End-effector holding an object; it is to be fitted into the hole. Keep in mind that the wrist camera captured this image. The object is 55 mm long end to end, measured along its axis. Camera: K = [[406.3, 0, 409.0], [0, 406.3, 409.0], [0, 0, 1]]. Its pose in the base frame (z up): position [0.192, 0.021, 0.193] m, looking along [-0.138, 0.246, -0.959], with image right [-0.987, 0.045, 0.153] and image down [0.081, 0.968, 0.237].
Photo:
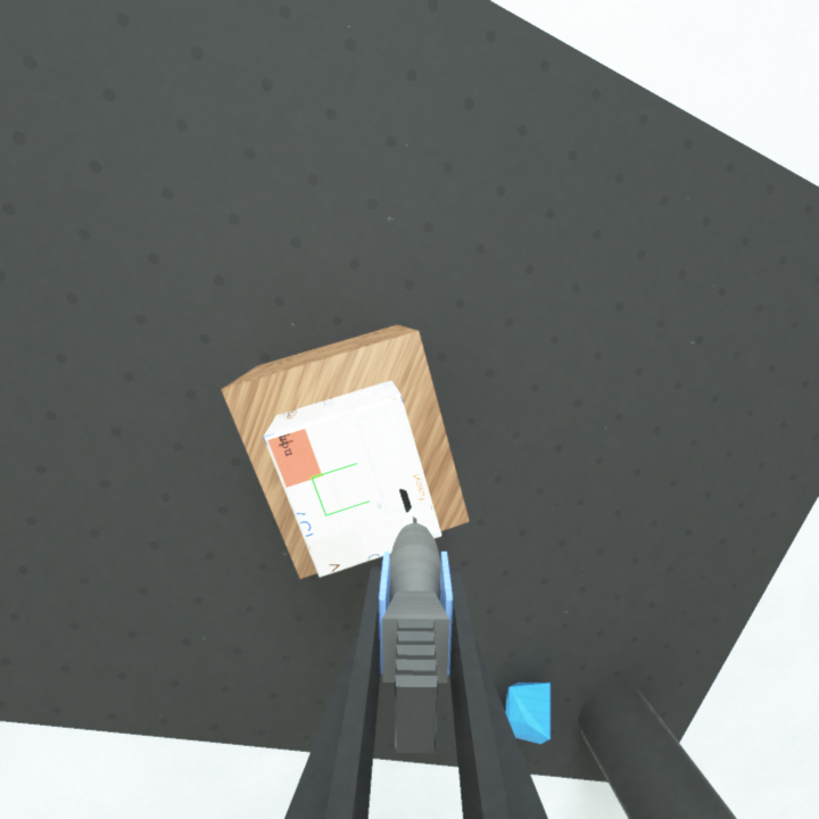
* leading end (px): (414, 526)
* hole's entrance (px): (405, 500)
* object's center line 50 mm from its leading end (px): (415, 693)
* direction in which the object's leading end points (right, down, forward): [0.01, -0.28, 0.96]
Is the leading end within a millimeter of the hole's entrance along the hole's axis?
no
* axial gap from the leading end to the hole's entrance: 9 mm
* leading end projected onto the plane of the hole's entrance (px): (409, 512)
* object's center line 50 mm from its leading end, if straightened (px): (464, 680)
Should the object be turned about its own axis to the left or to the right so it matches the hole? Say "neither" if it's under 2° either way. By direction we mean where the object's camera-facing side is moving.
left
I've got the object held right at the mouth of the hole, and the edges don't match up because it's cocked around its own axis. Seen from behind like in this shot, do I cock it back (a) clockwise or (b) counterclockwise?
b
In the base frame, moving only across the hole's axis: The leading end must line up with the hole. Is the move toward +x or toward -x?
+x
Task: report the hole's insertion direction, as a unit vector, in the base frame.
[0.00, 0.00, -1.00]
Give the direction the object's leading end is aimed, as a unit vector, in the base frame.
[-0.16, -0.03, -0.99]
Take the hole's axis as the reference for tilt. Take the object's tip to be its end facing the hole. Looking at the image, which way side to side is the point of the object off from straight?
Right
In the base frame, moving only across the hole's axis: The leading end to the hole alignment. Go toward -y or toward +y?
-y
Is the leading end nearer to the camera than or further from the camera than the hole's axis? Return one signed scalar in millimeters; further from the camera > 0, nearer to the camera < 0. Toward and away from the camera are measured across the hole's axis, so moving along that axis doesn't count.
4
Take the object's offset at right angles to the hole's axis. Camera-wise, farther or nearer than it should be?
Farther
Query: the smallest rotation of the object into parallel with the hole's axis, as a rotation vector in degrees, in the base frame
[2, -9, 0]
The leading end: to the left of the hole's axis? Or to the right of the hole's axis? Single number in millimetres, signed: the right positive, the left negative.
0
